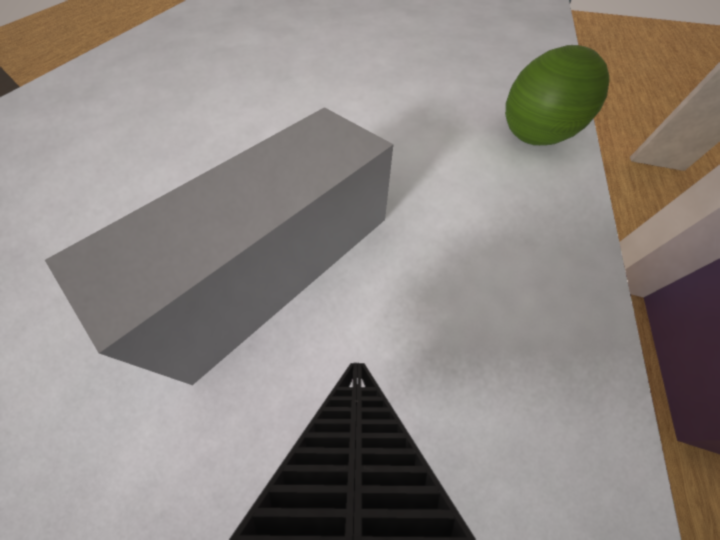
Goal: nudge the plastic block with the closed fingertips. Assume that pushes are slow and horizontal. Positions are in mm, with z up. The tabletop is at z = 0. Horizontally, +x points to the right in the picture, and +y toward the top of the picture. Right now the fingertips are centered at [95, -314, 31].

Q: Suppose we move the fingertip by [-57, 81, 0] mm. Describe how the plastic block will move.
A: It slides along with almost no turn.
